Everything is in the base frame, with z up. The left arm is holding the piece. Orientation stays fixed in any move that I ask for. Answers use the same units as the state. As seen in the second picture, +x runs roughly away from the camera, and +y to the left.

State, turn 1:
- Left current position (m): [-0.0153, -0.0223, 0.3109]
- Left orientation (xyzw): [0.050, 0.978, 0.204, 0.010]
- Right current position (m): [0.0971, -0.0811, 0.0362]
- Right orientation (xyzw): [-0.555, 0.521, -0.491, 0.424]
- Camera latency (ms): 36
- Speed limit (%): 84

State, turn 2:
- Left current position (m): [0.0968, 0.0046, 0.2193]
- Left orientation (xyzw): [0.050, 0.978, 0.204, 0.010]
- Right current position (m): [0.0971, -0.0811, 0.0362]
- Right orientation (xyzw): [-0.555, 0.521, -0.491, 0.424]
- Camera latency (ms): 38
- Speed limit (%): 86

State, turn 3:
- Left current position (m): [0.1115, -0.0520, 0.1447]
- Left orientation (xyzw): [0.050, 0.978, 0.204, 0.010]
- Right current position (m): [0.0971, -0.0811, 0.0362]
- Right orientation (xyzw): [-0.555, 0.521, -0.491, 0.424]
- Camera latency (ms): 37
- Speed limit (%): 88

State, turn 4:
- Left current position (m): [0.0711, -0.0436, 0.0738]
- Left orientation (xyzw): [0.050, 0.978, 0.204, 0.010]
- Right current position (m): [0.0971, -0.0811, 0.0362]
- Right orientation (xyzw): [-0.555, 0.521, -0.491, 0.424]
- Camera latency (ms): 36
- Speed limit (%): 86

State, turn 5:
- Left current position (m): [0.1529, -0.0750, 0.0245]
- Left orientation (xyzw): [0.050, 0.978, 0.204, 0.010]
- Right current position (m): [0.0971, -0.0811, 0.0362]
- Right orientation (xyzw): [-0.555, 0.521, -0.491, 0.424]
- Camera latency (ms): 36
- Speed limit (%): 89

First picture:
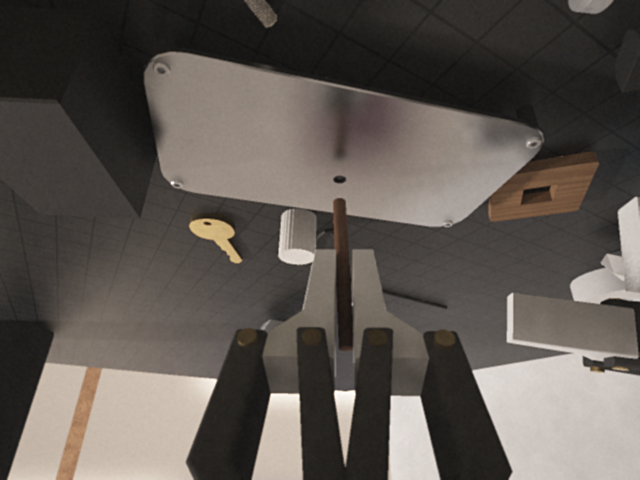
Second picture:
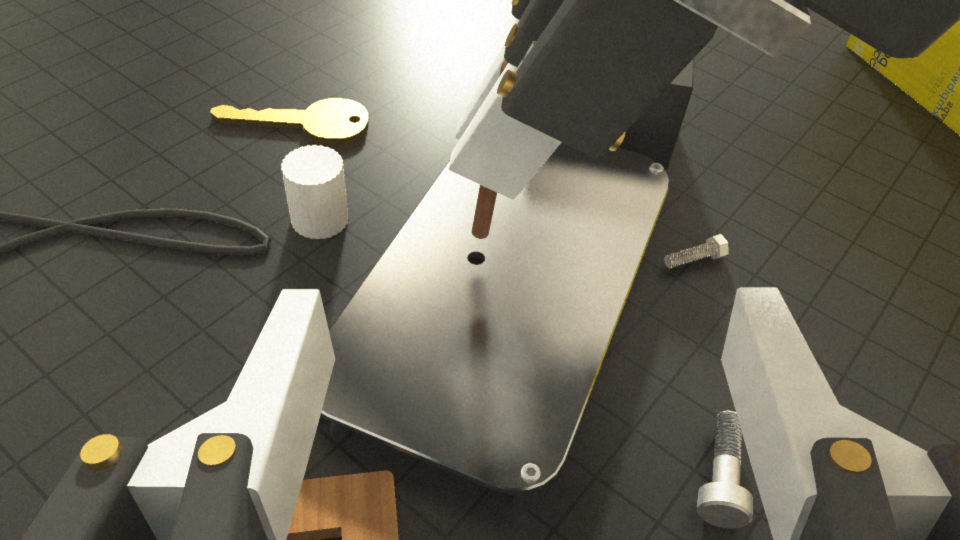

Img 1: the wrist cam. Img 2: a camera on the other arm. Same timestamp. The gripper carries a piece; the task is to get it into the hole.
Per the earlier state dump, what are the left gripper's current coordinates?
[0.1529, -0.0750, 0.0245]
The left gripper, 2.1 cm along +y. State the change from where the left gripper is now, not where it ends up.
[0.0000, 0.0210, 0.0000]
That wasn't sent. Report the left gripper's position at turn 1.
[-0.0153, -0.0223, 0.3109]
